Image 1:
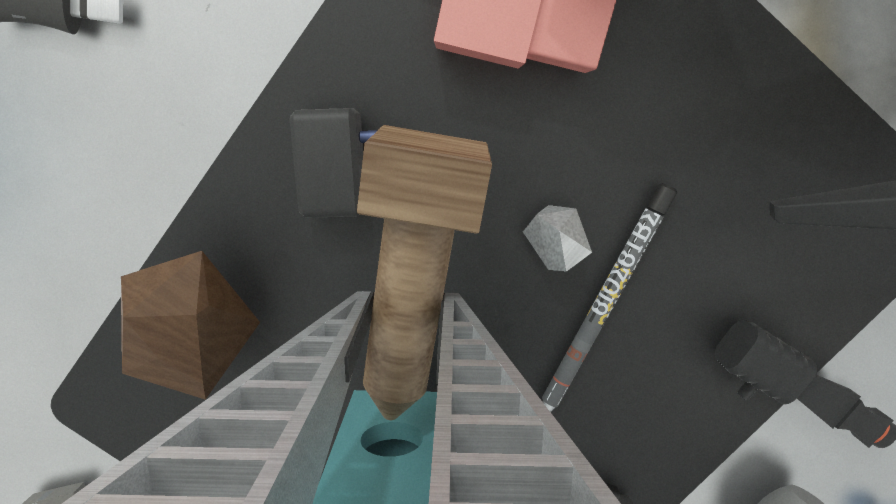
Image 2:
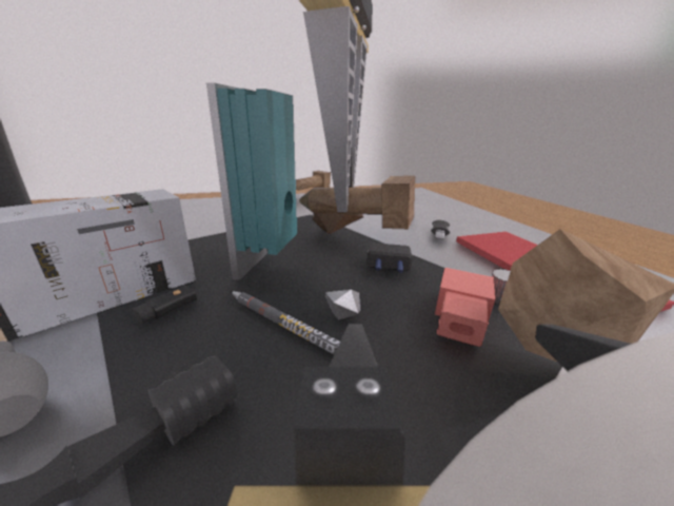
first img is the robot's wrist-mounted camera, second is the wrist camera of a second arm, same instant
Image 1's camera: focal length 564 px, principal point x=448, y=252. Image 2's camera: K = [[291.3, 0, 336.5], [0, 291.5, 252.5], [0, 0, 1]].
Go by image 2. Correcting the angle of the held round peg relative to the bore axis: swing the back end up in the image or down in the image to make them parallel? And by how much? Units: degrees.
4° down

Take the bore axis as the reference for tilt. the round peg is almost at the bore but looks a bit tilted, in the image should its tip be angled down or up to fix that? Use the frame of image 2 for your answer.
its tip should be angled up.

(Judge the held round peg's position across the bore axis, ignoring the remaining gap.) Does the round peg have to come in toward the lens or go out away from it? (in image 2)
out

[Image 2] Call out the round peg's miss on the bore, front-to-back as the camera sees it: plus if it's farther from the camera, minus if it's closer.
-1 mm

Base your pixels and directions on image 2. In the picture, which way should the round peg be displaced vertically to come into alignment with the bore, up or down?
Down

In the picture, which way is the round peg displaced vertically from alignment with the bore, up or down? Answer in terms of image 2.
Up

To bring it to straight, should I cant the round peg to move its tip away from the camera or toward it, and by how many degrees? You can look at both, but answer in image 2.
Tip toward the camera, 10°

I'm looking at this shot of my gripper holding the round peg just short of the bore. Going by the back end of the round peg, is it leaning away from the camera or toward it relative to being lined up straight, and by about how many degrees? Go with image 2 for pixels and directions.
Toward the camera, 10°
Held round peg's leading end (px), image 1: x=390, y=415
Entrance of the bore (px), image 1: x=391, y=438
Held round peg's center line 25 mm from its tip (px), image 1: x=400, y=348
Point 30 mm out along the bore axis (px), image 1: x=390, y=354
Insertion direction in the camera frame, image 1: [-0.01, 0.97, 0.24]
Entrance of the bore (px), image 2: x=288, y=203
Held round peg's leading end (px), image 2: x=300, y=200
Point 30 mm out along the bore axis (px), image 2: x=324, y=206
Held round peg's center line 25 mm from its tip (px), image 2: x=328, y=200
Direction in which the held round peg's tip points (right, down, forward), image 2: [-0.93, -0.07, 0.35]
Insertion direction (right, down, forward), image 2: [-0.98, -0.11, 0.17]
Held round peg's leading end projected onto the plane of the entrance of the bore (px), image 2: x=288, y=199
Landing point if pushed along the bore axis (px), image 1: x=390, y=443

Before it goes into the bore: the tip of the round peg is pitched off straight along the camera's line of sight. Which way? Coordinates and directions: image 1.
Away from the lens

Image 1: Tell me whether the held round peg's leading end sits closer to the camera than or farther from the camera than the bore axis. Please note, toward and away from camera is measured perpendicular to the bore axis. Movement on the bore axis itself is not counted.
Closer

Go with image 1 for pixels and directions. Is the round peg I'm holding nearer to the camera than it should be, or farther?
It's nearer than it should be.
